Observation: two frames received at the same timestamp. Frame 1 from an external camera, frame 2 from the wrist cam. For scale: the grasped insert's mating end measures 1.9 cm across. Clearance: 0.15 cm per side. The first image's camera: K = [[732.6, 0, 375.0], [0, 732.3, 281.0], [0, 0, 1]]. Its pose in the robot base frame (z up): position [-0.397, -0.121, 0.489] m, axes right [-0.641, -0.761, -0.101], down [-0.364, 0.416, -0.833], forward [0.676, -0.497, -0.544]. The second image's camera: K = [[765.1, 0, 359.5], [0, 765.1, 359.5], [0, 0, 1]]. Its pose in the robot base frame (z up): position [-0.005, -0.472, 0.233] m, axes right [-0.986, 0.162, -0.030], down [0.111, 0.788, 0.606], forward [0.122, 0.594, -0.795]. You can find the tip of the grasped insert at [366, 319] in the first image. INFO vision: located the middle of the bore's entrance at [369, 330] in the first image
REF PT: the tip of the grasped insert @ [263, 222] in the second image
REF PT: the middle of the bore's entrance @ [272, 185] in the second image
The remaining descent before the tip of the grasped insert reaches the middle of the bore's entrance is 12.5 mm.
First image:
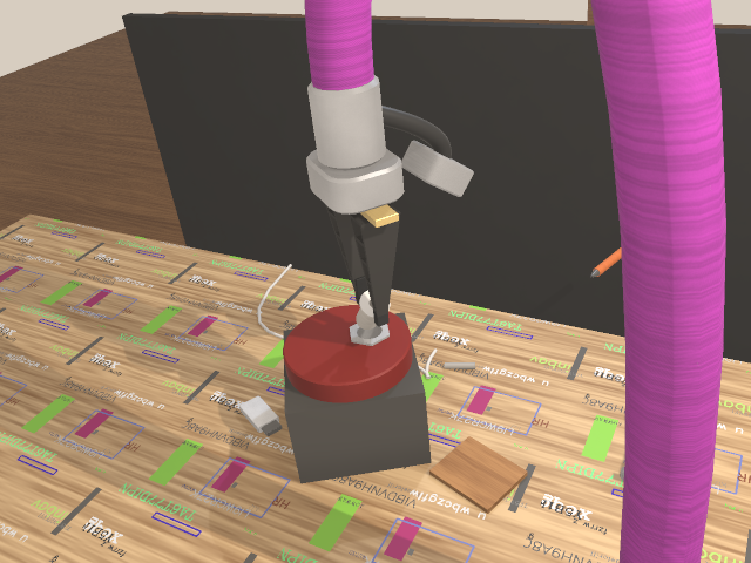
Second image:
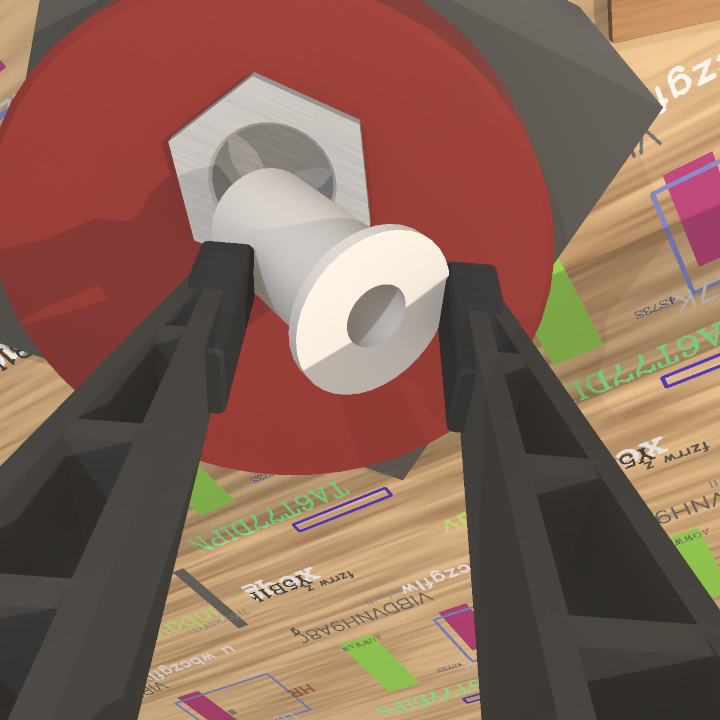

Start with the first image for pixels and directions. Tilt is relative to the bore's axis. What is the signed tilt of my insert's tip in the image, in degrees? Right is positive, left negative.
-15°

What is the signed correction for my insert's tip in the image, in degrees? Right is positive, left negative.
15°

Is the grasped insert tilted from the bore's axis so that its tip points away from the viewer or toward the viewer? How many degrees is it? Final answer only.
32° away

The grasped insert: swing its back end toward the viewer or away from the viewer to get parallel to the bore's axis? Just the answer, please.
Away

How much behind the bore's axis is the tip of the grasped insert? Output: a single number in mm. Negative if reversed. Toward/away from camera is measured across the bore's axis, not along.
0

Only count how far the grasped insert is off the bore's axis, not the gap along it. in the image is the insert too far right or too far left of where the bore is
too far left

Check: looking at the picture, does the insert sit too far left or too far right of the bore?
Too far left
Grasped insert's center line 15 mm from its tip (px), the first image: [370, 312]
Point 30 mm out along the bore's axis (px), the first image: [365, 302]
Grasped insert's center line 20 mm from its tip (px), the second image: [325, 273]
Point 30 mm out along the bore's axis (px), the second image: [248, 270]
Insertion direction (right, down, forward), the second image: [0.03, -0.61, 0.80]
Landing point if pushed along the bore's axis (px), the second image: [272, 190]
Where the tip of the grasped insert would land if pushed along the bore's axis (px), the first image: [368, 331]
